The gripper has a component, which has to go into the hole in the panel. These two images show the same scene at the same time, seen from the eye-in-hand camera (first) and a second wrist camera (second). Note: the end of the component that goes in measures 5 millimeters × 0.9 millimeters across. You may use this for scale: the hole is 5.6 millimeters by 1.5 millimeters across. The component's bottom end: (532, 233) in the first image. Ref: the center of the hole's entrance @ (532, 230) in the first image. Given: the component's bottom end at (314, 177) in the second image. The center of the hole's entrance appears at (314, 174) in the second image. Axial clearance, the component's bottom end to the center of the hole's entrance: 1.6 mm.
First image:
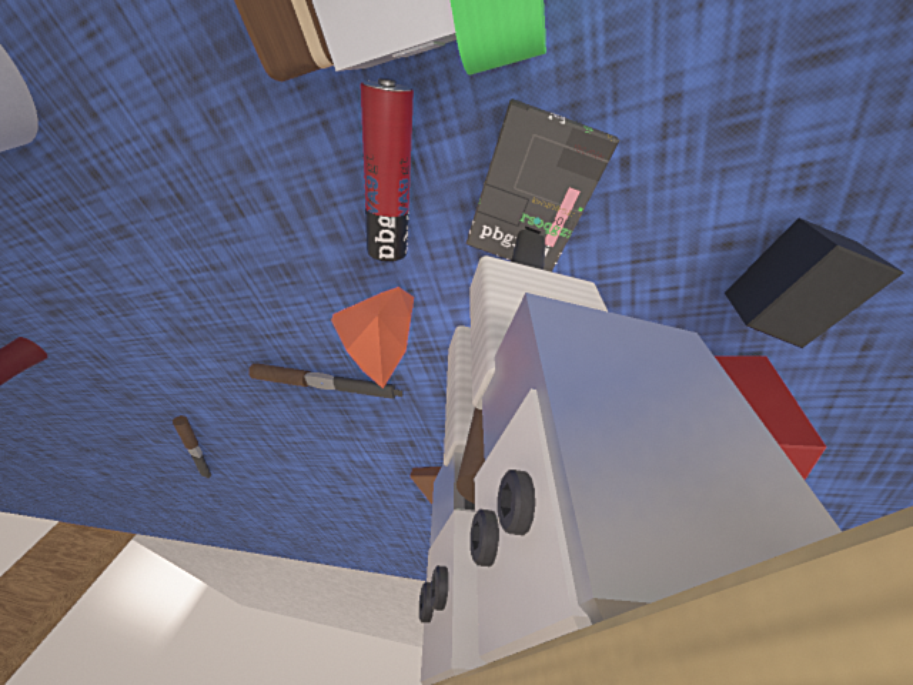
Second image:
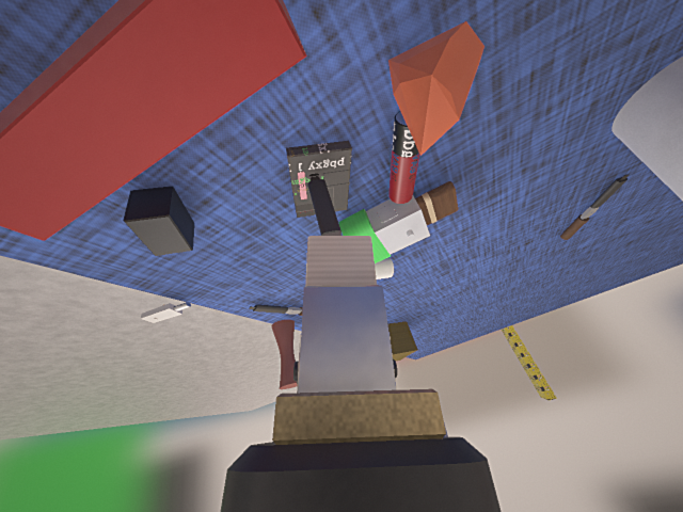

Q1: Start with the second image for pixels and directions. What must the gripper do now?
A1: It's lined up and straight, so push it straight in.
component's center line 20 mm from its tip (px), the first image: (527, 261)
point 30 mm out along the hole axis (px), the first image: (525, 276)
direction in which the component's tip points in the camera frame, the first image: [0.22, -0.62, 0.75]
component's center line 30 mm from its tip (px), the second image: (327, 221)
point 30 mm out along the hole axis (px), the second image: (326, 218)
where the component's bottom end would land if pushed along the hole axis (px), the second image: (314, 174)
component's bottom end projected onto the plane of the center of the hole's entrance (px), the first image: (532, 230)
